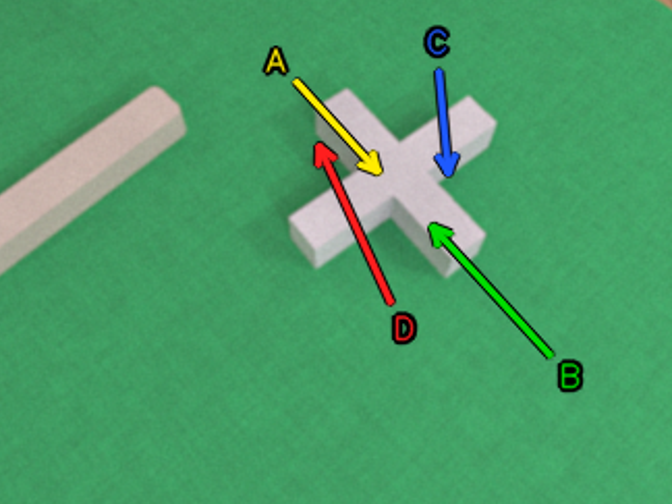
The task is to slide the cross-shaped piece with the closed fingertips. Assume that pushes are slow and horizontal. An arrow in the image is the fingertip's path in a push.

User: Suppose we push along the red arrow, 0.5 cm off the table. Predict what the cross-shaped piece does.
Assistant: It slides, and turns clockwise by about 55° (seen from above).
